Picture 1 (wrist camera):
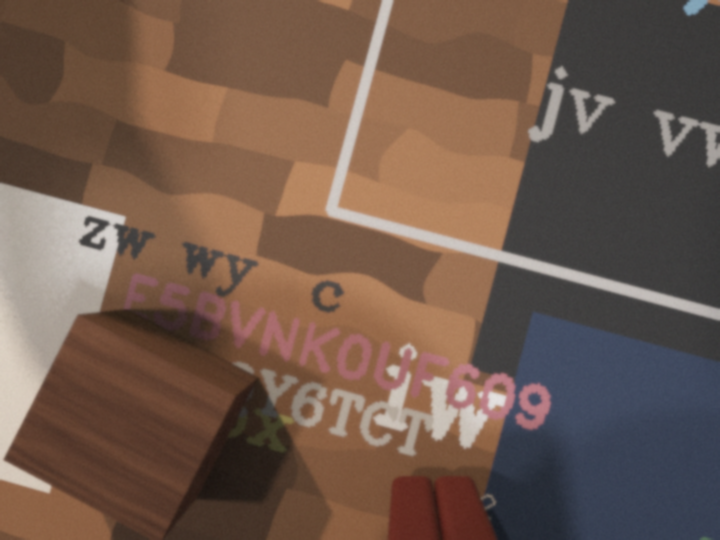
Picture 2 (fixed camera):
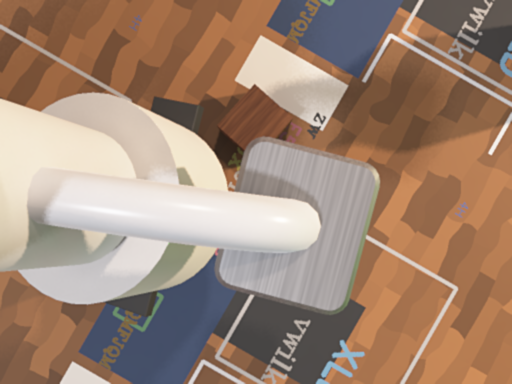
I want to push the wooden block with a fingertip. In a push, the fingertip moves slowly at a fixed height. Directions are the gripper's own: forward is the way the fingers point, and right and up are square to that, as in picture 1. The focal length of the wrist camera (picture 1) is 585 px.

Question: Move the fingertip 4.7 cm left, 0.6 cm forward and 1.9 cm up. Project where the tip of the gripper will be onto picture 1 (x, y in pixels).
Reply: (172, 390)

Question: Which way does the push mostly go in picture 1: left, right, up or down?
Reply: left

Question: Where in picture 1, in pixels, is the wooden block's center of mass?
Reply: (141, 414)

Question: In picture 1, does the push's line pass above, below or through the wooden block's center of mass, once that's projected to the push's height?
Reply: Above it

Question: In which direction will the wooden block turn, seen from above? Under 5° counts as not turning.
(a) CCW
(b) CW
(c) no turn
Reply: a
